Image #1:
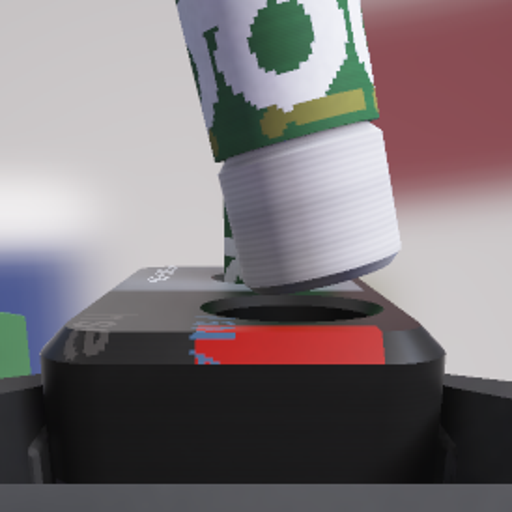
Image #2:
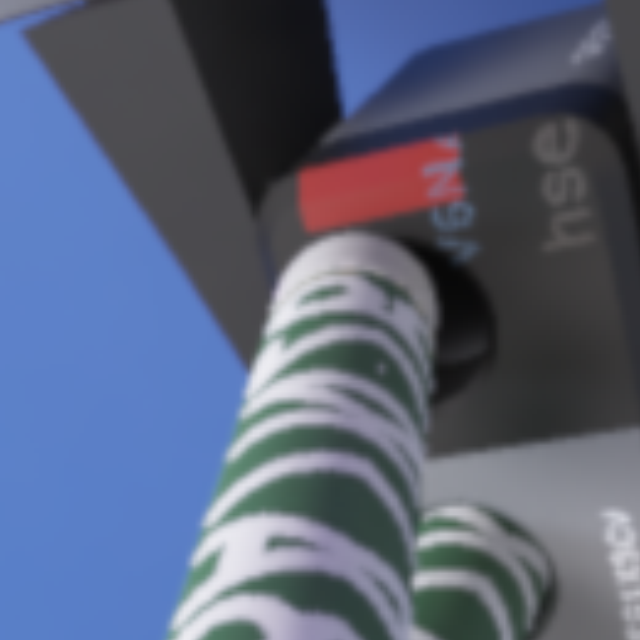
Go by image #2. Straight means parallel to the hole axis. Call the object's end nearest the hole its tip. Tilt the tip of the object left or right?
Right
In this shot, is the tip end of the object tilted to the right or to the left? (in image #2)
It's tilted to the left.
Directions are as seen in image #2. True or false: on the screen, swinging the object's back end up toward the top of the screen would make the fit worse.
True
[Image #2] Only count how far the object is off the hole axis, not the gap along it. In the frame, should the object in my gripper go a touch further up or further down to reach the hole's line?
down
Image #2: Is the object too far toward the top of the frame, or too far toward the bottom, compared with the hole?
Too far toward the top
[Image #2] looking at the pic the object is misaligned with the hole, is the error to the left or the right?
to the left
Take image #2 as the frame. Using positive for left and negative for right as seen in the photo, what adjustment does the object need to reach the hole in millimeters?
-4 mm
